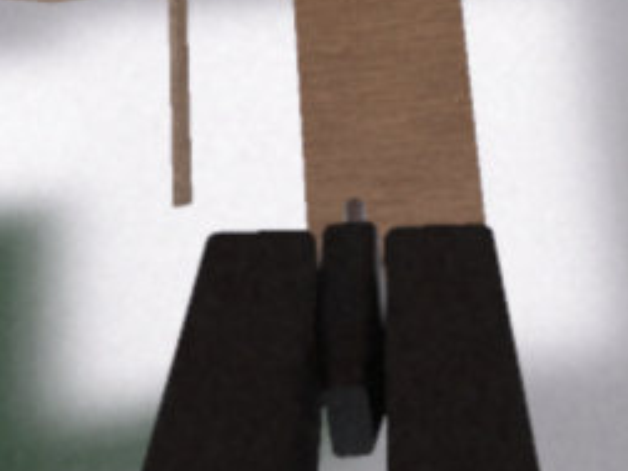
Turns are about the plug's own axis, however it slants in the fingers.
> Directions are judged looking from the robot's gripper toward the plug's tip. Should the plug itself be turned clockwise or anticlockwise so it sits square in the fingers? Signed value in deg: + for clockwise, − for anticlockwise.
+4

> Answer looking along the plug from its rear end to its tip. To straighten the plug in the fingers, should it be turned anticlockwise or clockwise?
Clockwise
